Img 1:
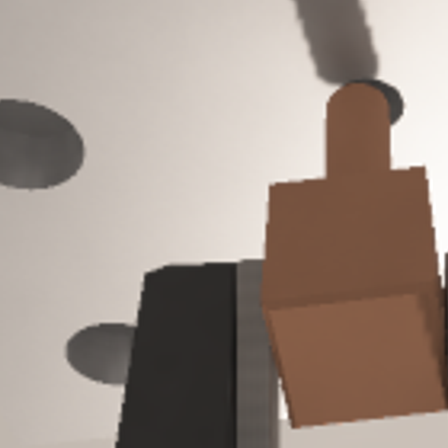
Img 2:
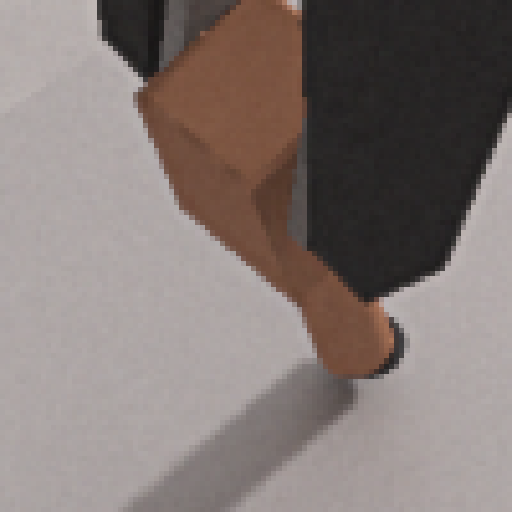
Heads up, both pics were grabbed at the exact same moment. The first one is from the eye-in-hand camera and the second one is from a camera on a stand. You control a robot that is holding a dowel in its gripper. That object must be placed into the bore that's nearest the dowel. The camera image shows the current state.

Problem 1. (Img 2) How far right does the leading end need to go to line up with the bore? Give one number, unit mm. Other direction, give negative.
0.4
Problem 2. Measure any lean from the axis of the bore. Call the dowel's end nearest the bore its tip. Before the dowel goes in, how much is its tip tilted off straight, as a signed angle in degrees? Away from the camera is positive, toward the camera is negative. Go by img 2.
+8.0°
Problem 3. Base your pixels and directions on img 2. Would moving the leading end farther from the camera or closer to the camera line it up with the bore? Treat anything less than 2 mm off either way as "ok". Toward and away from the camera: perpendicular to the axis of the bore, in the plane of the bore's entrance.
ok
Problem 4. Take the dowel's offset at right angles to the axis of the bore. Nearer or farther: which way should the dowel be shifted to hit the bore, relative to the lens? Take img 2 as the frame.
Farther
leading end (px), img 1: (357,111)
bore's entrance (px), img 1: (367,106)
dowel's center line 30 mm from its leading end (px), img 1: (360,331)
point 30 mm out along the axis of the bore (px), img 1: (380,385)
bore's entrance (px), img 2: (360,344)
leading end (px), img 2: (354,343)
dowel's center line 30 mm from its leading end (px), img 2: (264,109)
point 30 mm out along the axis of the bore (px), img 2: (351,53)
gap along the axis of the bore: 1.7 mm
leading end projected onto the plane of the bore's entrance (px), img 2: (355,359)
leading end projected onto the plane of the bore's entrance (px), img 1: (357,97)
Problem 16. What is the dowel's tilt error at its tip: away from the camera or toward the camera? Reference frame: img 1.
The tip is off by 12.9° away from the camera.
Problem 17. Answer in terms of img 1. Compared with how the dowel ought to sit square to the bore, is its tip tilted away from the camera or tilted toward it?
Away from the camera
